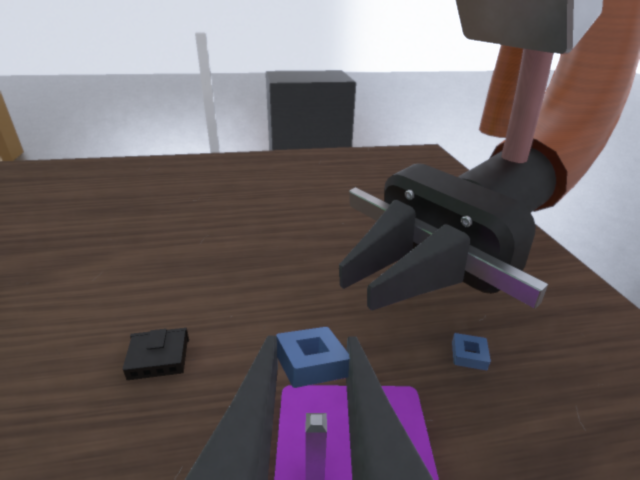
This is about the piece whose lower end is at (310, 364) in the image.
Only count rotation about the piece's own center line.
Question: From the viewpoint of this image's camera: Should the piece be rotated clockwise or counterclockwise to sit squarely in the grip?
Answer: clockwise
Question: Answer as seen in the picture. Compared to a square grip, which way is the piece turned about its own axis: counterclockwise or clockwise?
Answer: counterclockwise
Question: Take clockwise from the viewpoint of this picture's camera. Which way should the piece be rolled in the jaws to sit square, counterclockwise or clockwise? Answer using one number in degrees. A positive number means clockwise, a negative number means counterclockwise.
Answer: 22
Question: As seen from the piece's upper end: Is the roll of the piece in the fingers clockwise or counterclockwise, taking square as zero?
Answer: counterclockwise
